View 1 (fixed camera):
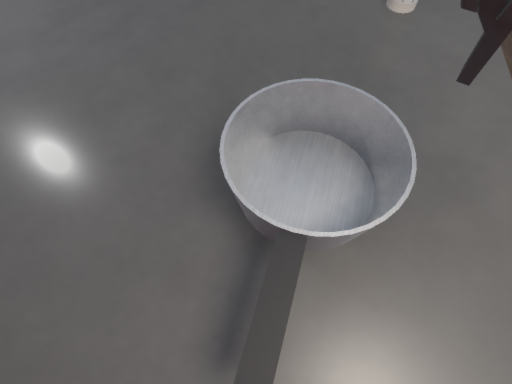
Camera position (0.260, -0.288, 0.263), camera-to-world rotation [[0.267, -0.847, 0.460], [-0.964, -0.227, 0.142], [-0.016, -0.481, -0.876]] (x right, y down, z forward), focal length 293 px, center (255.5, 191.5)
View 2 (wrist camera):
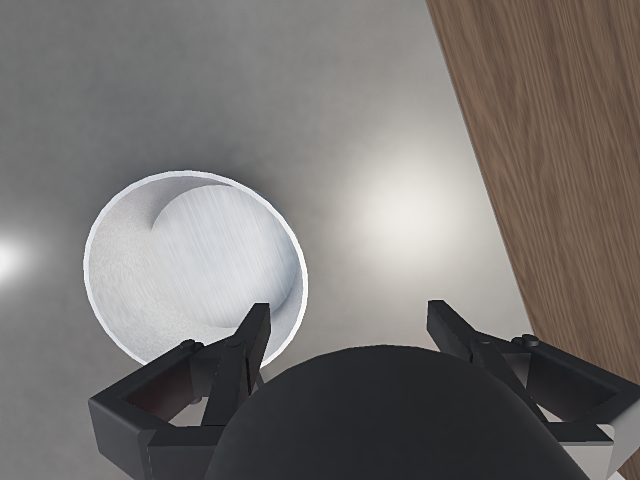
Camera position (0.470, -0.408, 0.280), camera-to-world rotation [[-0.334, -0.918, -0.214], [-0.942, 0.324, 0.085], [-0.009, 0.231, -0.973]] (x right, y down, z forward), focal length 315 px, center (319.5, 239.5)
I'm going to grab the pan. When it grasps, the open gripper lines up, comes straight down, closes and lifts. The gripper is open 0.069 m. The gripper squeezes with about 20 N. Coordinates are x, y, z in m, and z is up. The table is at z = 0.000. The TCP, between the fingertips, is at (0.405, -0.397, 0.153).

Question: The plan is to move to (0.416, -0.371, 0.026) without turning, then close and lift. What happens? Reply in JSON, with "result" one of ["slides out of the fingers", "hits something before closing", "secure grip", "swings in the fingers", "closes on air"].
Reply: {"result": "swings in the fingers"}

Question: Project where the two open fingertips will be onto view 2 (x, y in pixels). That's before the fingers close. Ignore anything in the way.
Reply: (261, 244) and (344, 242)

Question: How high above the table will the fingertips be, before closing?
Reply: 0.026 m

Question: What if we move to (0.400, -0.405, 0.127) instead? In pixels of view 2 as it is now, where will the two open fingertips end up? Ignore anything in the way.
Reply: (294, 298) and (427, 296)

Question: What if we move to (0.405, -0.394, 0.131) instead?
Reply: (270, 300) and (406, 297)

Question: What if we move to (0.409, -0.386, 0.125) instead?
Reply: (255, 294) and (386, 291)

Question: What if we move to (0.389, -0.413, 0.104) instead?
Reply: (317, 294) and (433, 292)

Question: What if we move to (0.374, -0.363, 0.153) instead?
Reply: (227, 396) and (374, 394)

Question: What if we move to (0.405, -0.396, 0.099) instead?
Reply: (282, 276) and (396, 274)

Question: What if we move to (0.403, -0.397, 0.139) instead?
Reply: (276, 308) and (419, 305)

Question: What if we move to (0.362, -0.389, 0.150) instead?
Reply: (287, 397) and (431, 395)
